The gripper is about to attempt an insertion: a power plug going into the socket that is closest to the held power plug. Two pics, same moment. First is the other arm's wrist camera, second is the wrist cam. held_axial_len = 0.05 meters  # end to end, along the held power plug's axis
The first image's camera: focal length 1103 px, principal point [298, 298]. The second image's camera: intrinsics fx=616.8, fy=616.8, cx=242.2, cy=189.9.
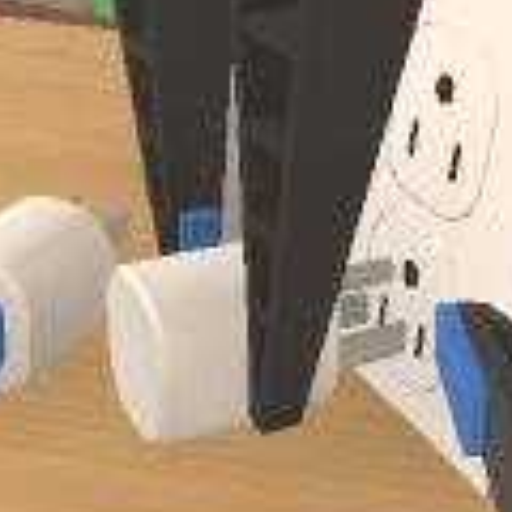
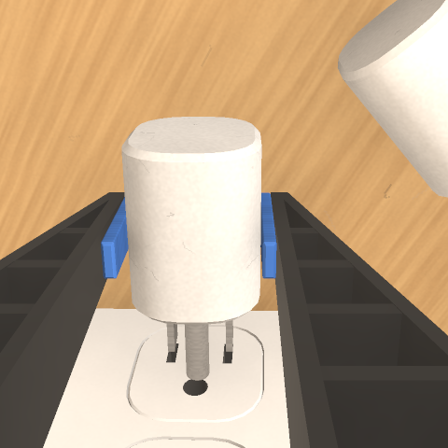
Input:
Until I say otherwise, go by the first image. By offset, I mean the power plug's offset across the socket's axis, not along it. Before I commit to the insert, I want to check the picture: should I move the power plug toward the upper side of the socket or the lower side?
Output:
Move it toward the lower side in the picture.

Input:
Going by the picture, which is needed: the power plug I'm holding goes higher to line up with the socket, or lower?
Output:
lower

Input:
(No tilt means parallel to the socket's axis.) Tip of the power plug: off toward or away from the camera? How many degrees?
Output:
Toward, 3°

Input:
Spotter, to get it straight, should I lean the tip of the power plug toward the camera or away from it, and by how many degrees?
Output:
Away from the camera, 3°

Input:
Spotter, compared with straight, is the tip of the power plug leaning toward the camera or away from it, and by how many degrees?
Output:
Toward the camera, 3°

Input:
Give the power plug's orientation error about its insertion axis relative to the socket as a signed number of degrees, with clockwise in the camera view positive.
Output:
-2°

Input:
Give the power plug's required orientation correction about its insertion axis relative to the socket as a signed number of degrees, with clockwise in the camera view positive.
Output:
2°

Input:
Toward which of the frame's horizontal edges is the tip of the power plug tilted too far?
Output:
Toward the top edge
